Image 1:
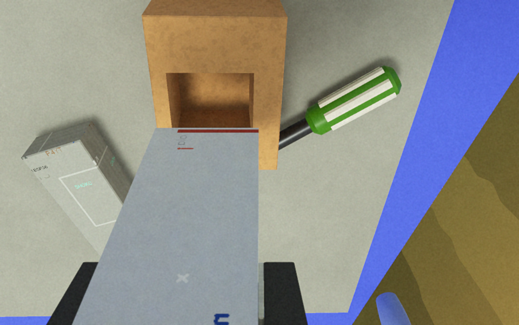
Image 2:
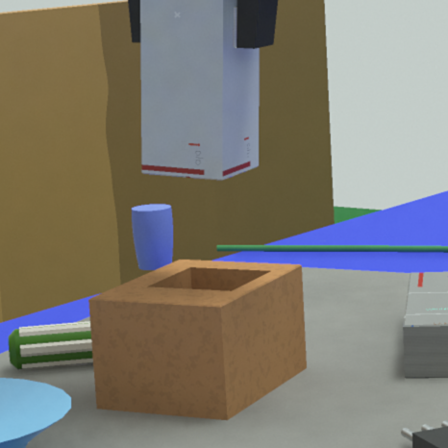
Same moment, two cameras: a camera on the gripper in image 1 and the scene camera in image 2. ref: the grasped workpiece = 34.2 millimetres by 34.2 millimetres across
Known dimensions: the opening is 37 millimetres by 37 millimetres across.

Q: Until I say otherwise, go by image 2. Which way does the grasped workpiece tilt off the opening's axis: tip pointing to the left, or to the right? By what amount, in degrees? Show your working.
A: Tip at (200, 170)
50 mm back along its center line: (200, 42)
If it were straight, that would be at (193, 41)
The difference has a component of 7.7 px to the right
At about 2.6 px/mm, that's 7.7 / 2.6 = 3.0 mm
Its tail end leans asin(3.0 / 50) = 3° that way, so its tip points to the left
So: Left, 3 degrees
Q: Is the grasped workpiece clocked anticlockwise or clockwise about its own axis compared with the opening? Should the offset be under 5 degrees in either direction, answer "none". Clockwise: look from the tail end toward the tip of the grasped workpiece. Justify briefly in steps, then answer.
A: Across its tip, its midline runs from (162, 167) to (239, 173)
Matched to the opening, that would run from (163, 167) to (239, 173)
So it's rolled about 2° anticlockwise
So: none
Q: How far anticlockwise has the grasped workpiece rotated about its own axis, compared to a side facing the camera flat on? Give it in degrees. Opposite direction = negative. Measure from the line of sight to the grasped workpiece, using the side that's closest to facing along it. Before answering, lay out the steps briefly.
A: Across its tip, its midline runs from (162, 167) to (239, 173)
Square to the camera, that would run from (158, 170) to (243, 170)
So it's rolled about 25° clockwise
So: -25
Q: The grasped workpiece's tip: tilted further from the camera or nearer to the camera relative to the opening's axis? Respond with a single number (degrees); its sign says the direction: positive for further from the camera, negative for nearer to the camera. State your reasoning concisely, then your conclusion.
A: If it were straight, the grasped workpiece would be seen about 82° from end-on
It's seen about 80° from end-on
Its tail end leans 82 - 80 = 2° nearer to the camera, so its tip points further from the camera
So: +2
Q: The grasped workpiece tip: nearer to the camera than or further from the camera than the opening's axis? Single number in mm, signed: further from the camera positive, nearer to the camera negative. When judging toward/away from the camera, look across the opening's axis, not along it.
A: +0.1
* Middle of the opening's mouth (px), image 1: (211, 112)
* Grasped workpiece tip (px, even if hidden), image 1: (210, 168)
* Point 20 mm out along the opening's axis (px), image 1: (210, 135)
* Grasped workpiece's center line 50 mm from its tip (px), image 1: (191, 284)
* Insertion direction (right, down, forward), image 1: [-0.07, -0.58, 0.81]
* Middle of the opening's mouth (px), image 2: (210, 278)
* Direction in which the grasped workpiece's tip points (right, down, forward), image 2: [-0.01, 0.97, 0.23]
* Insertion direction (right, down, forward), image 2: [0.05, 0.98, 0.20]
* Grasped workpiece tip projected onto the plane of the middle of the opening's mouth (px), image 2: (207, 278)
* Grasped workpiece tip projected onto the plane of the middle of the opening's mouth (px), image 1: (214, 111)
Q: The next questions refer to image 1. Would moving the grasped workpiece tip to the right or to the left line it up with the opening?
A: Left
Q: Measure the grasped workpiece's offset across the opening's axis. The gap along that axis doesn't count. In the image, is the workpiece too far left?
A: No
